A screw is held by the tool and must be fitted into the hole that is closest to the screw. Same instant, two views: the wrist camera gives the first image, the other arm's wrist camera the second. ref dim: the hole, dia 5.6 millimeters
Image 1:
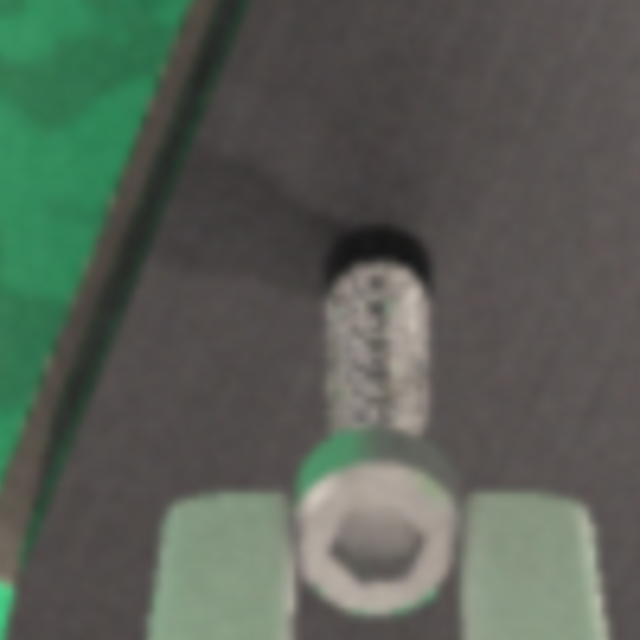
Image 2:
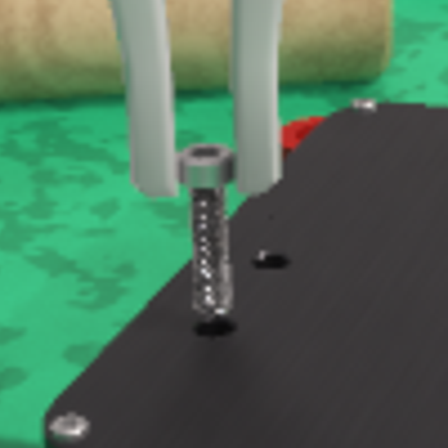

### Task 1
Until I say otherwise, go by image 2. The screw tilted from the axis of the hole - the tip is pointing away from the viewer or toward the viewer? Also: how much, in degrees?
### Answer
0.0°
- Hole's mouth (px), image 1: (377, 276)
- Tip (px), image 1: (377, 302)
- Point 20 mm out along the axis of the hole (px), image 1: (377, 477)
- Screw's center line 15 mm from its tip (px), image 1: (377, 453)
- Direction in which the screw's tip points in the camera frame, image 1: [0.00, -0.29, 0.96]
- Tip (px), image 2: (213, 308)
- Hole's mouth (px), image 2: (214, 326)
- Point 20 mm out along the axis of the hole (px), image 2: (207, 191)
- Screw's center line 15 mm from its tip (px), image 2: (208, 206)
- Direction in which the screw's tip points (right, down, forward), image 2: [0.00, 0.93, 0.37]
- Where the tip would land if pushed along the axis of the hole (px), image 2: (214, 326)
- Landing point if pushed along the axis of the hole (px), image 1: (377, 276)
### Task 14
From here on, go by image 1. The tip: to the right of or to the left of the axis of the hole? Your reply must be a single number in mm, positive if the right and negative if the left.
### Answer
0.0
